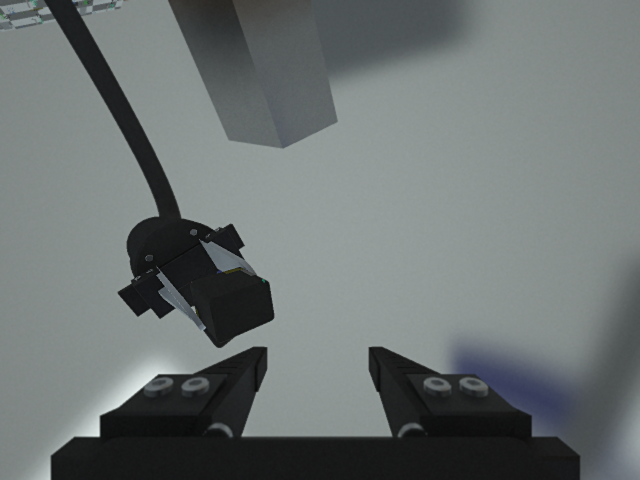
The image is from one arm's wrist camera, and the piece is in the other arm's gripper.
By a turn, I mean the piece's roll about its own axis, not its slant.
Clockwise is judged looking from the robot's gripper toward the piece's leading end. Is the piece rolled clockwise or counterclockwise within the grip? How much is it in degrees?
20° counterclockwise
